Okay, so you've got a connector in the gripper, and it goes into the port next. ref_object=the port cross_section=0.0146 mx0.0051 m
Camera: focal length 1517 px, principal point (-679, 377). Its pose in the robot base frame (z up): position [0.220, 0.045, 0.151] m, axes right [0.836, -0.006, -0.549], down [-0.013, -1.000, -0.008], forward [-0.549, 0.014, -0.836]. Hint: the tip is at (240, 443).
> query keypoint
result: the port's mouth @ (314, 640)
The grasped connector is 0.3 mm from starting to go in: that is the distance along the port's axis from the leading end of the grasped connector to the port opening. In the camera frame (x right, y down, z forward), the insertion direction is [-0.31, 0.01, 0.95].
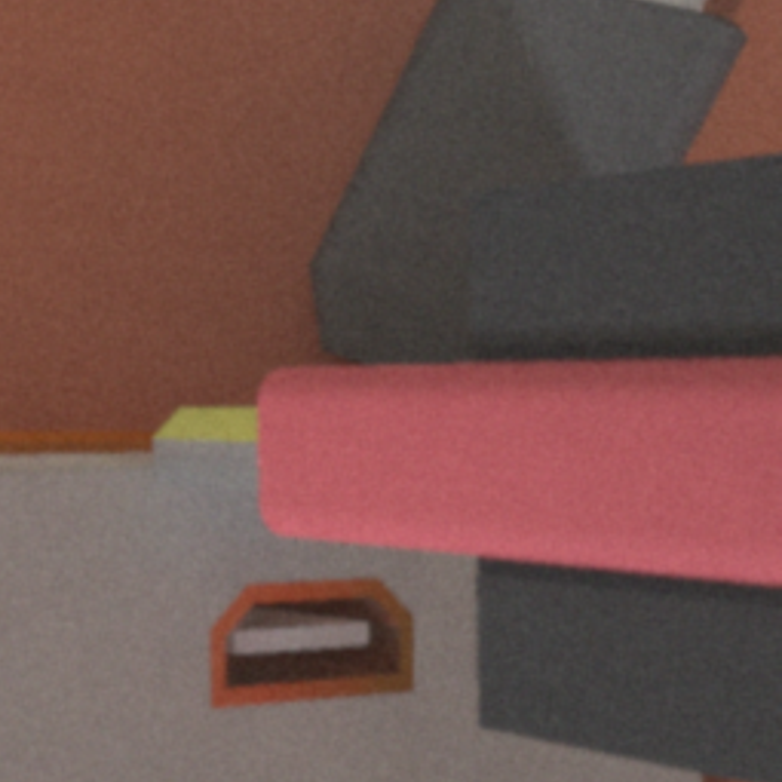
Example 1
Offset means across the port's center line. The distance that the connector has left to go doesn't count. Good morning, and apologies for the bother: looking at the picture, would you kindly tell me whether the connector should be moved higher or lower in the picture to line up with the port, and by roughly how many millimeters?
Lower, by 11.6 mm

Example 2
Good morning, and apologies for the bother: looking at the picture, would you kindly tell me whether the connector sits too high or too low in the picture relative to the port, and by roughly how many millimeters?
Too high, by 11.6 mm

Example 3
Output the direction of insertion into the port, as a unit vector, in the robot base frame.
[-0.78, 0.00, -0.62]

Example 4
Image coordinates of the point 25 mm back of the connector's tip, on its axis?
(723, 459)

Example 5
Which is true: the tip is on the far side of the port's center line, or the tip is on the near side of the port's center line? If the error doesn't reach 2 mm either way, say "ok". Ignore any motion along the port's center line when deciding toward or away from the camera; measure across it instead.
near side

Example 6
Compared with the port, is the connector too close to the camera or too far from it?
Too close

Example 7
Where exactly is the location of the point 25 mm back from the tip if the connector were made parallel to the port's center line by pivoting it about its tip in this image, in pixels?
(729, 460)

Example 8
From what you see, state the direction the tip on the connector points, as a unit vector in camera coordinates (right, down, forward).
[-0.29, 0.01, 0.96]

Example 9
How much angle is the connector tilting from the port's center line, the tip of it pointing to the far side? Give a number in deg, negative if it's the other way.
1

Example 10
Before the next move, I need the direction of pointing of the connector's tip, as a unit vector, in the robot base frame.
[-0.77, 0.00, -0.64]

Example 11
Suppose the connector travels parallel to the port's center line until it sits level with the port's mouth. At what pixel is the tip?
(236, 443)
